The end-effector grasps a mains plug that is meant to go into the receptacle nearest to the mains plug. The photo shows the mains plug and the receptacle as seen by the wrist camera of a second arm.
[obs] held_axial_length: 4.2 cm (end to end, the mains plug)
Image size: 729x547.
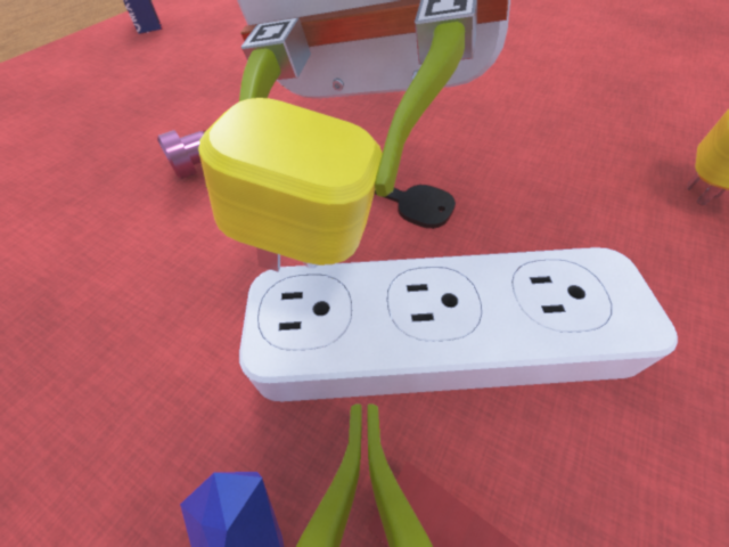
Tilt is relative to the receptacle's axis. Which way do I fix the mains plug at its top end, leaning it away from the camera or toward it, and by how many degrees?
Away from the camera, 4°
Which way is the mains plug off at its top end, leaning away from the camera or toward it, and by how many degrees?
Toward the camera, 4°
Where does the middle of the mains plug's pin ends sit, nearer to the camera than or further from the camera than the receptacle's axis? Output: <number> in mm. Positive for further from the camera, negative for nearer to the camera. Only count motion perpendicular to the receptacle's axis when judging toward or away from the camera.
+3.4
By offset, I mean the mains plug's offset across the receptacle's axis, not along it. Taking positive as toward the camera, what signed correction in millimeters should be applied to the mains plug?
+3.4 mm
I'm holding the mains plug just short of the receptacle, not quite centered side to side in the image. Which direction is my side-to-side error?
Rightward.
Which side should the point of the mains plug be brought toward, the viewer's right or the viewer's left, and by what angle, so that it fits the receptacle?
The viewer's right, 11°
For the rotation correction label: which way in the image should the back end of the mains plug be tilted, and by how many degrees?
Left, 11°
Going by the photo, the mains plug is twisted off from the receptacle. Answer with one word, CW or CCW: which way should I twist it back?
CCW
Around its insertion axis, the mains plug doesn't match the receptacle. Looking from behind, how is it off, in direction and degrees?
Clockwise by 18°
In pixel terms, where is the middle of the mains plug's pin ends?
x=293, y=257
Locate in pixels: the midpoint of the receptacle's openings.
x=305, y=309
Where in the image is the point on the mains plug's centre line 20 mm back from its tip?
x=294, y=211
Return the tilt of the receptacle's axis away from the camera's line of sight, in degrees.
32
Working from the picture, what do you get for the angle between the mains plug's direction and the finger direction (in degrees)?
83
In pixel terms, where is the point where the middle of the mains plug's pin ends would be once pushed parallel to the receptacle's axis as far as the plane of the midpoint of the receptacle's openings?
x=305, y=301
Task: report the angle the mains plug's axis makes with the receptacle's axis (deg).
11
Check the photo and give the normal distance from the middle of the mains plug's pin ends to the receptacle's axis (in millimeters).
3.6
